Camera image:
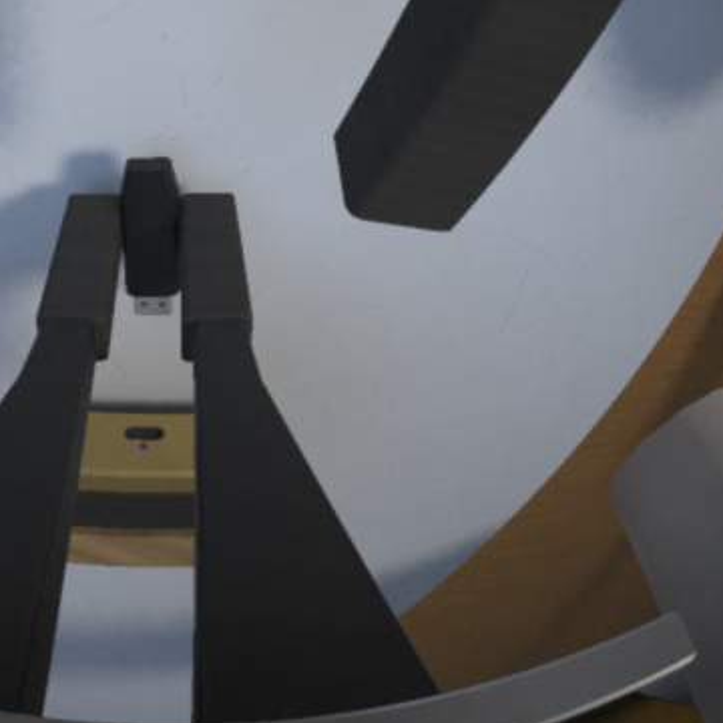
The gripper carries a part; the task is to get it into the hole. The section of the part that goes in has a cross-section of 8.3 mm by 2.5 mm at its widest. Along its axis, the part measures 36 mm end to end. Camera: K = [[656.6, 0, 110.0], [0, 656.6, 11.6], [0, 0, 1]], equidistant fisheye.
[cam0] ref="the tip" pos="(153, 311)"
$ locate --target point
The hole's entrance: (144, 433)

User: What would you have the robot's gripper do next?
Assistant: Move the part 3 mm to the left and 2 mm further from the camera. Then push it straight in.
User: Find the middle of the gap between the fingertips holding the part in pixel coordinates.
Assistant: (151, 214)
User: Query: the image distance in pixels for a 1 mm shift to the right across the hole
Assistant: 4.0
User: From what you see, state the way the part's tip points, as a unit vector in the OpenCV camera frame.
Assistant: [0.06, 0.96, 0.29]
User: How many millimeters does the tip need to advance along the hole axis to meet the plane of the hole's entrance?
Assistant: 45 mm
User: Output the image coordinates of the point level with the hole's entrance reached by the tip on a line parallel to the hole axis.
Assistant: (155, 439)
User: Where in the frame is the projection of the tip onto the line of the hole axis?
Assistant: (140, 306)
